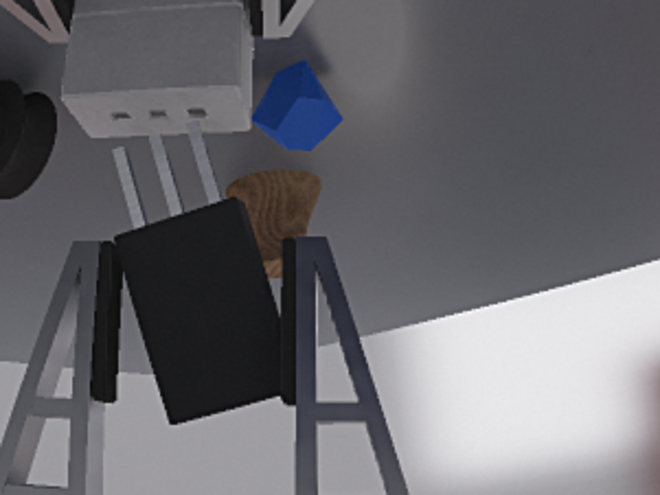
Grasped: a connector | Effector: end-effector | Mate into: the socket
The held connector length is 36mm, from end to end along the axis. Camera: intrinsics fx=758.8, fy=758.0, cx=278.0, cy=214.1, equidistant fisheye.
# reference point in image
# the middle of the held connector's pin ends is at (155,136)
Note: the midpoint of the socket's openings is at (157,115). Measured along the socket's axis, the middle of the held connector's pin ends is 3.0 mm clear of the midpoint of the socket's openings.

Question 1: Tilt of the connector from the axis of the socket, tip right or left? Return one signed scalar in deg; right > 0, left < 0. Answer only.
-19
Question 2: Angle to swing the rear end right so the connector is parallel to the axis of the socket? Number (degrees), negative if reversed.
-19
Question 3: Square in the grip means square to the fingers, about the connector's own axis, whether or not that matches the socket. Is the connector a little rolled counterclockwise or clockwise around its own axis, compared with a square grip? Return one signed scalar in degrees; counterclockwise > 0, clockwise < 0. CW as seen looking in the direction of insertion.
2
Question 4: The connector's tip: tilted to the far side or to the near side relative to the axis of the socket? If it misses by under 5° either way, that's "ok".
near side
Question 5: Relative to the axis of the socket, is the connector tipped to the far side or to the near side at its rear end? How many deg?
9° to the far side
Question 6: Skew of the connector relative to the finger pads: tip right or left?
left
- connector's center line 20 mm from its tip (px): (199,286)
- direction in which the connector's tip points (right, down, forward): [-0.30, -0.95, 0.11]
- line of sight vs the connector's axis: 76°
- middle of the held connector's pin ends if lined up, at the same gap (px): (156,136)
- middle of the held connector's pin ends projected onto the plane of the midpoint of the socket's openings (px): (157,114)
